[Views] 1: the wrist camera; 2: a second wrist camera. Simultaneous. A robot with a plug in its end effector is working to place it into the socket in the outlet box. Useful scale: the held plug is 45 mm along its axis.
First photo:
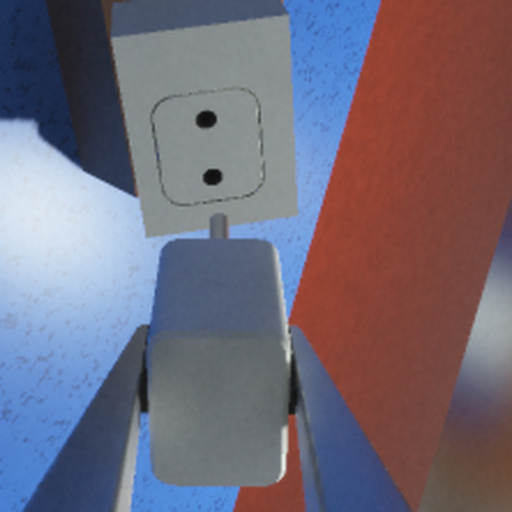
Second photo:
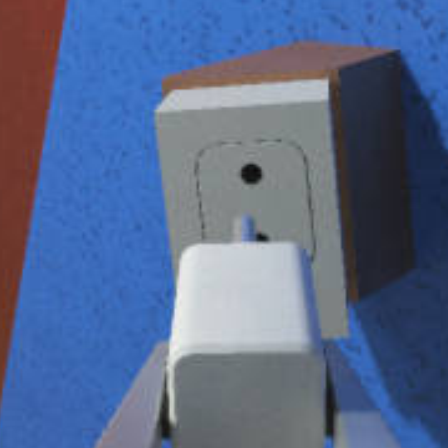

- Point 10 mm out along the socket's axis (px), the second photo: (251, 225)
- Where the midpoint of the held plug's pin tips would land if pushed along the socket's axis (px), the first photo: (203, 161)
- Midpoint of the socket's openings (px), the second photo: (255, 209)
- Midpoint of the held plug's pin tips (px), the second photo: (245, 263)
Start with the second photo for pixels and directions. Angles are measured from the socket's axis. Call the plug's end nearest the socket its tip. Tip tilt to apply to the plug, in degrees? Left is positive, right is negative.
-8.5°
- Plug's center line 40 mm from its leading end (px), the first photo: (218, 392)
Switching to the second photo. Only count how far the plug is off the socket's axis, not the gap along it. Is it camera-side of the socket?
Yes.
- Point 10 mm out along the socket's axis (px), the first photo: (213, 170)
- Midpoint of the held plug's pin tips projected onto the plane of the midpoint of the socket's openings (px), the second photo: (261, 194)
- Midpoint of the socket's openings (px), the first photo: (209, 149)
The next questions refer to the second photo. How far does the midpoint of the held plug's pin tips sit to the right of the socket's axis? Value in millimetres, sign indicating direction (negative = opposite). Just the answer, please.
0.8
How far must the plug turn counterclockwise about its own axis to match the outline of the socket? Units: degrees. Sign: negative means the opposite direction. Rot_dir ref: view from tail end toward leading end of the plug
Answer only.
5.7
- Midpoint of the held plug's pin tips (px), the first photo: (219, 256)
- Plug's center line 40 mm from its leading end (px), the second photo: (247, 412)
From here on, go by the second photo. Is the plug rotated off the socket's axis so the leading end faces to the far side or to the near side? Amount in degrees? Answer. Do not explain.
Near side, 6.0°
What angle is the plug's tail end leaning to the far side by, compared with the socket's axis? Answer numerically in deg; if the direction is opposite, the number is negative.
6.0
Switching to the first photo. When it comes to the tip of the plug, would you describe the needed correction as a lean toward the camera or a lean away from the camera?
Toward
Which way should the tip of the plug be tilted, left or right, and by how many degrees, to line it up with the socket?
Left, 5.7 degrees
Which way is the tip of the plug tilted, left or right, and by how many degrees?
Right, 5.7 degrees
